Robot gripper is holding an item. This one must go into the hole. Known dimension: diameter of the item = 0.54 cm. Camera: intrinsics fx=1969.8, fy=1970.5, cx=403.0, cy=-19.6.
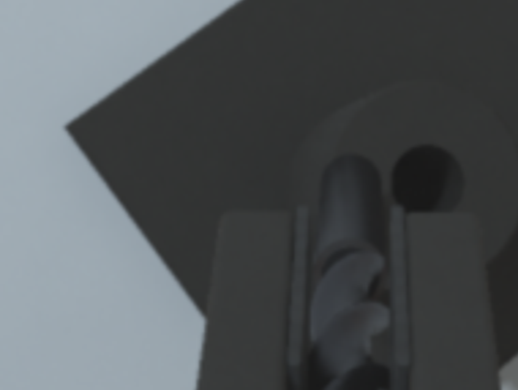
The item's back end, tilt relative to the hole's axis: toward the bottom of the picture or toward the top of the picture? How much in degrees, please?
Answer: down, 15 degrees
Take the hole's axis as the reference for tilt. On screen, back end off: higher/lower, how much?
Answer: Lower, 15°
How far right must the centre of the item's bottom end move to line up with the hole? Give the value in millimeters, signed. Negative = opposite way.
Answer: 8.5
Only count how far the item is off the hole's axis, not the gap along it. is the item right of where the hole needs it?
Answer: no
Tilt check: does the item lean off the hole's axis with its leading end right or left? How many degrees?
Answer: right, 11 degrees
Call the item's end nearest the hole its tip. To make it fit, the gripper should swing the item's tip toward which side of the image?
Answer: Left
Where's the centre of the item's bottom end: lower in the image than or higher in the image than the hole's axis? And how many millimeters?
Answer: lower, 0.4 mm
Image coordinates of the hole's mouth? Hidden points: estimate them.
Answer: [427, 182]
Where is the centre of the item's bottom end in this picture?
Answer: [351, 182]
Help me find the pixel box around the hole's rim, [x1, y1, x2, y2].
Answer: [390, 144, 464, 220]
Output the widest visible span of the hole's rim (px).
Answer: 76 px
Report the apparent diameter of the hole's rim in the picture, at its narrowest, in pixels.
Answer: 73 px
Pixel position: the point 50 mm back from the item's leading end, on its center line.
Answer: [350, 341]
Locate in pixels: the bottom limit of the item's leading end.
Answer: [351, 205]
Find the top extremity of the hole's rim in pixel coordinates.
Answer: [427, 144]
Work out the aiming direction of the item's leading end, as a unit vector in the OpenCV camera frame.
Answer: [-0.03, -0.10, 0.99]
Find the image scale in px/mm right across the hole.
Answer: 10.4
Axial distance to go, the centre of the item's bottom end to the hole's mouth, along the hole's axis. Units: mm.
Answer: Unclear from nearly end-on: about 0 to 18 mm. A side view would help.
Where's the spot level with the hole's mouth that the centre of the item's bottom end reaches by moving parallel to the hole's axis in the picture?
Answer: [338, 186]
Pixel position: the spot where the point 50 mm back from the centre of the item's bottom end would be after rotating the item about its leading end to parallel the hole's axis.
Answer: [509, 136]
